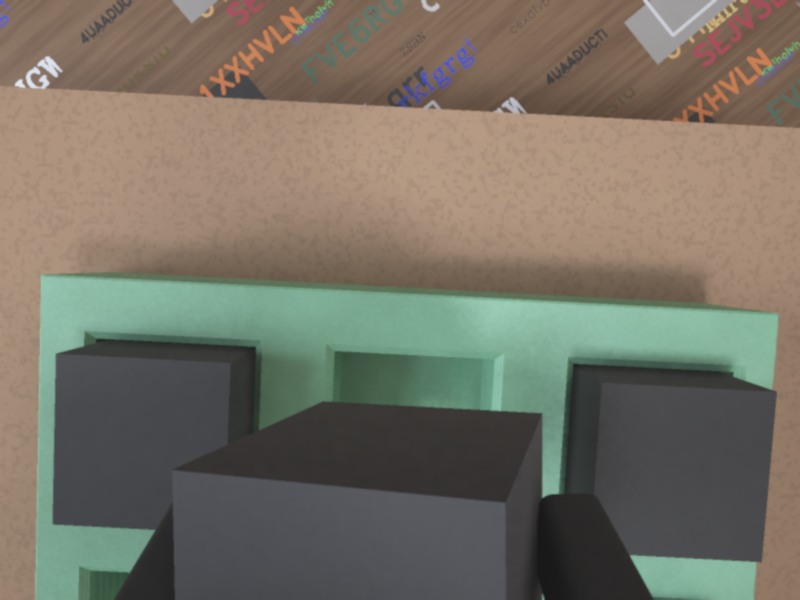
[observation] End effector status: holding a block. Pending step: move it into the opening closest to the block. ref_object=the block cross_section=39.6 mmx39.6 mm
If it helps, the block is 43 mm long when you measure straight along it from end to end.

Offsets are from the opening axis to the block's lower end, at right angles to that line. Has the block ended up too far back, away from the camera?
Yes
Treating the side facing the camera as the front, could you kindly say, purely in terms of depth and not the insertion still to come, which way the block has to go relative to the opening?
Toward the front
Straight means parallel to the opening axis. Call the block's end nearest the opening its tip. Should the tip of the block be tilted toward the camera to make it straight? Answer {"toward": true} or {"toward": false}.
{"toward": true}
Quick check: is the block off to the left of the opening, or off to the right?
It's off to the right.
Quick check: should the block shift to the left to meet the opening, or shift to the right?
It should shift to the left.
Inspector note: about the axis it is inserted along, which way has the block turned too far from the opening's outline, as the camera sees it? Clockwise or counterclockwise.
counterclockwise
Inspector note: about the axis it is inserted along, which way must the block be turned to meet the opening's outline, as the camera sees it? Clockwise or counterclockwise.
clockwise
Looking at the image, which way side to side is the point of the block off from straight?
Right
